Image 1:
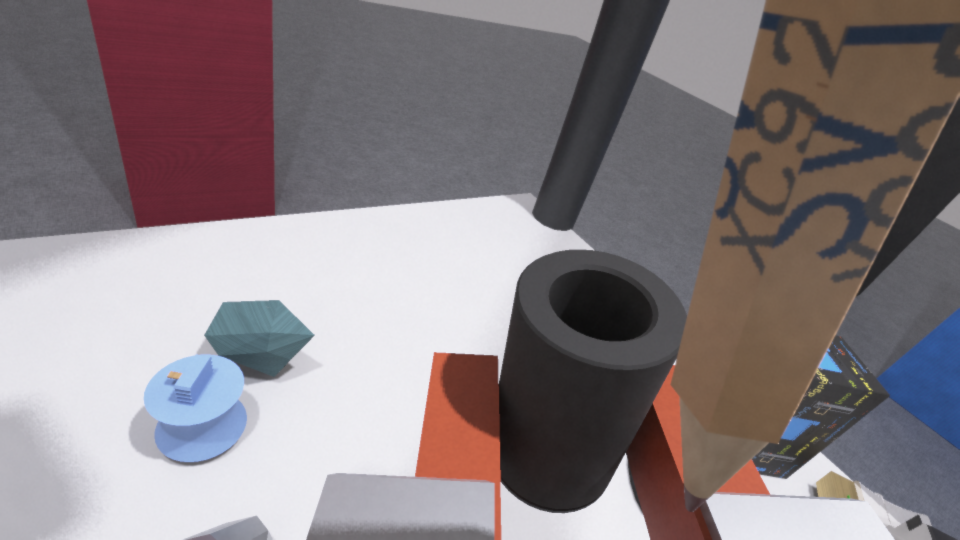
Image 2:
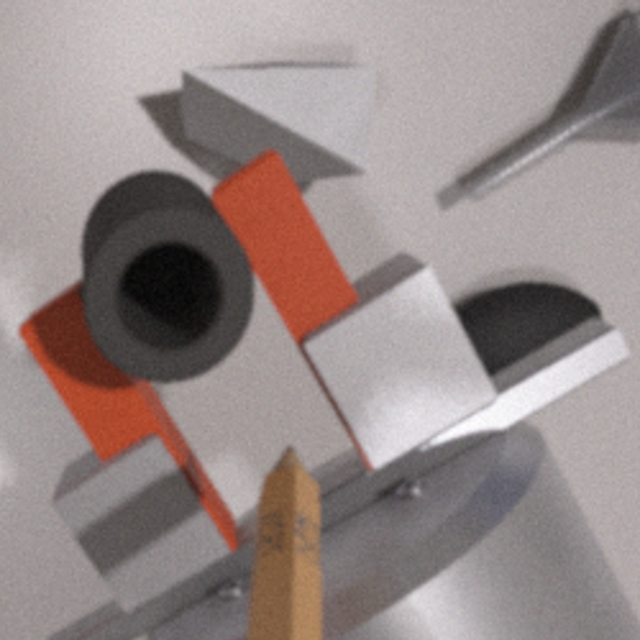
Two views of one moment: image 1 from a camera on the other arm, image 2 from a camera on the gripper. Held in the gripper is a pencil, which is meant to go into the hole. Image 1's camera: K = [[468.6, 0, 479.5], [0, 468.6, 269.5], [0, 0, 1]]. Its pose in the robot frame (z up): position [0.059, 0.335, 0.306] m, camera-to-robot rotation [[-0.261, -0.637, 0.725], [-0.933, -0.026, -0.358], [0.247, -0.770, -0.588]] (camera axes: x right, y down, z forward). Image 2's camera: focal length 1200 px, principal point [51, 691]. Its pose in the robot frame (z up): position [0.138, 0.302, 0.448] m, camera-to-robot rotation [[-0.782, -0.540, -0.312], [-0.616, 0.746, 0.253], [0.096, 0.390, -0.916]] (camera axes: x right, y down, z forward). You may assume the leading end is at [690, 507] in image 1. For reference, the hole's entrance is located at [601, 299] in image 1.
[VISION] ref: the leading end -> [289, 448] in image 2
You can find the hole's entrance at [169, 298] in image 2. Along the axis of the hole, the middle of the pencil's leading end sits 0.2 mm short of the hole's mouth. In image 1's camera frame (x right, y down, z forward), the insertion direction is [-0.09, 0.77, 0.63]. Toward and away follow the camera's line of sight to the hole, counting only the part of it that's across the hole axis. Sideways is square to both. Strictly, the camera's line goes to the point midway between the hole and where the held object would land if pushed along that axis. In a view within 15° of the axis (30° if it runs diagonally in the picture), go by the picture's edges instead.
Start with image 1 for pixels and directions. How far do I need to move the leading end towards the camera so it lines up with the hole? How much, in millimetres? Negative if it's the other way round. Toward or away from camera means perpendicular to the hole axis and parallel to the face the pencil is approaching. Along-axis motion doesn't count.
-23.4
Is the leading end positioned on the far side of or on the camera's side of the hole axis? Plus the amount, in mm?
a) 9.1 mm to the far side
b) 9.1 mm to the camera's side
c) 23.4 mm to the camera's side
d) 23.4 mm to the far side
c
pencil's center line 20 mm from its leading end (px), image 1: [742, 368]
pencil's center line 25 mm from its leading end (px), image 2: [287, 516]
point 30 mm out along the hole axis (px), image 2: [185, 351]
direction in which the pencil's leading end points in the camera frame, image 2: [0.18, -0.54, 0.82]
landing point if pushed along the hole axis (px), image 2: [289, 447]
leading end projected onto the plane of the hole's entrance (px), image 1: [689, 508]
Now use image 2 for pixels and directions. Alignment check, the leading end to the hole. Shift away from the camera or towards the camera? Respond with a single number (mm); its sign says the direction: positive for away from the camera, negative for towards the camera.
-28.8
